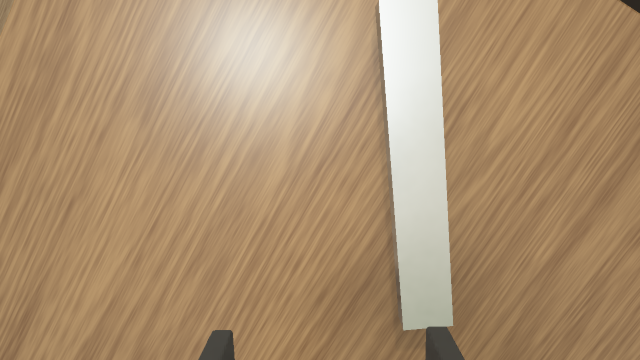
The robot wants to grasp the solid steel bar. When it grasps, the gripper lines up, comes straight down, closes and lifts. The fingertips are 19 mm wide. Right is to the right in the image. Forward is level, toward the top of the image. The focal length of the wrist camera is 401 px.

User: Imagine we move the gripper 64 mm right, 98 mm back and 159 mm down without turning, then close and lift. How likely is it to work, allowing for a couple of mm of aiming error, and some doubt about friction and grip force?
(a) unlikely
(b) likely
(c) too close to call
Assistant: a

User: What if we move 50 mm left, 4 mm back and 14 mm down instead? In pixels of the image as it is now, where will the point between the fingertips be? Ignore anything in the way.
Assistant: [189, 342]

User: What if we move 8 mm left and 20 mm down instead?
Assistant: [307, 323]

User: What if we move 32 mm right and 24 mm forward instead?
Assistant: [434, 289]

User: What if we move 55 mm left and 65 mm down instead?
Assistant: [212, 272]

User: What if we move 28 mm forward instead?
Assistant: [331, 277]

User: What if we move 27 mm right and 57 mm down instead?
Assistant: [385, 280]
